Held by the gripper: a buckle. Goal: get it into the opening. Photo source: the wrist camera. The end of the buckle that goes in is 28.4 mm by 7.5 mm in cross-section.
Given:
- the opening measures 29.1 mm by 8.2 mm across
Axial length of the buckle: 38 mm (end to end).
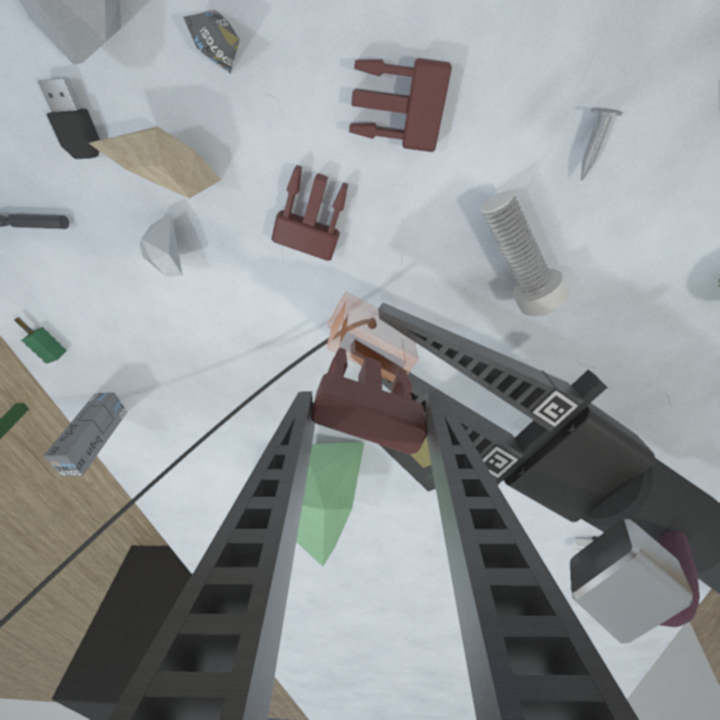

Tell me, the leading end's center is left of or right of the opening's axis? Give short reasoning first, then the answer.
Leading end at (369, 367), opening at (373, 354)
Gap along the axis ≈ 28.4 mm
Pushed straight in, it lands at (369, 335)
Its miss has a component of 3.6 px left
Scale that way ≈ 2.39 px/mm
Offset = 3.6 / 2.39 = 1.5 mm
=> left
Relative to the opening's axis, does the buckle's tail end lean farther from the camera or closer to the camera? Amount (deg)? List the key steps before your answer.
If it were straight, the buckle would be seen about 28° from end-on
It's seen about 25° from end-on
Its tail end leans 28 - 25 = 3° closer to the camera, so its leading end points farther from the camera
=> closer, 3 deg
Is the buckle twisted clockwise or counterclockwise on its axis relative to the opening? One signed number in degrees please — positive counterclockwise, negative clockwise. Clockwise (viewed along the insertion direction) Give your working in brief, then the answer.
Across its leading end, its midline runs from (335, 355) to (402, 379)
Matched to the opening, that would run from (337, 351) to (400, 383)
So it's rolled about 9° counterclockwise
=> 9
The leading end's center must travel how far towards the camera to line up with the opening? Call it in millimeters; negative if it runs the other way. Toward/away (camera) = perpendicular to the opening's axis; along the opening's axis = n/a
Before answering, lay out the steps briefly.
Leading end at (369, 367), opening at (373, 354)
Gap along the axis ≈ 28.4 mm
Pushed straight in, it lands at (369, 335)
Its miss has a component of 19.6 px closer to the camera
Scale that way ≈ 2.16 px/mm
Offset = 19.6 / 2.16 = 9.1 mm
=> -9.1
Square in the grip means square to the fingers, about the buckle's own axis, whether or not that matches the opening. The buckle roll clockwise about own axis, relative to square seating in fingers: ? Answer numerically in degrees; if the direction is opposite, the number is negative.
21
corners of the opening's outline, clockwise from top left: (347, 331), (407, 362), (397, 376), (338, 346)
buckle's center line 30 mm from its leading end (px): (369, 411)
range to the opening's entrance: 18.2 cm
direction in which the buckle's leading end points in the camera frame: [0.02, -0.41, 0.91]
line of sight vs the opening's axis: 27 deg
